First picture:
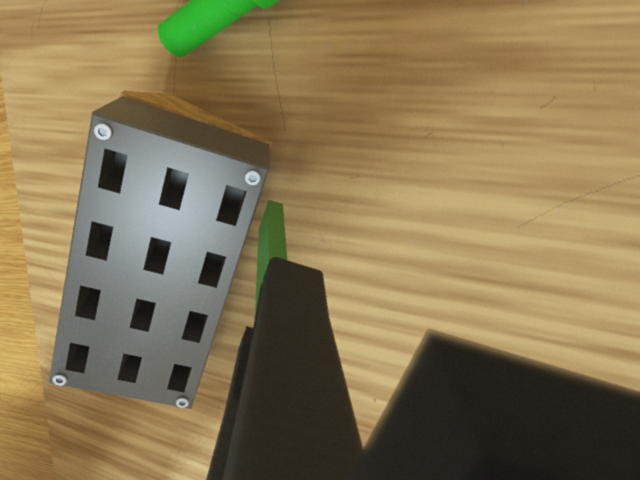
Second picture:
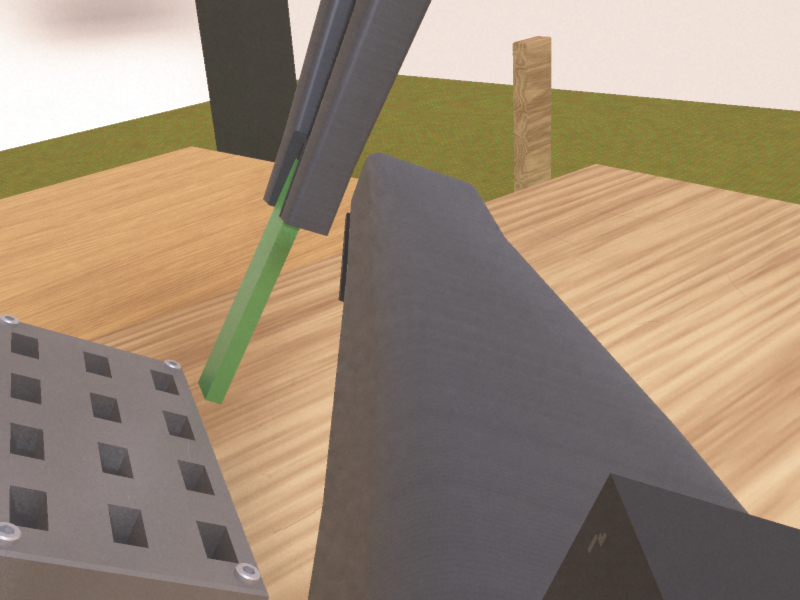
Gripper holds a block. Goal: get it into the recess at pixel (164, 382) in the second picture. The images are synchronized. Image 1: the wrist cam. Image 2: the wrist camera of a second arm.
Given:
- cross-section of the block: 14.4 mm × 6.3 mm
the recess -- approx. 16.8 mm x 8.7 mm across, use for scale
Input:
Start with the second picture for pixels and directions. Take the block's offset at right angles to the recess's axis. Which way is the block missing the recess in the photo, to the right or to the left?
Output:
It's missing it to the right.
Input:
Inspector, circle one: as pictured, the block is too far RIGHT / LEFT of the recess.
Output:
Right
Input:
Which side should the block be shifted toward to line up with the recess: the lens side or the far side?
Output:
the lens side
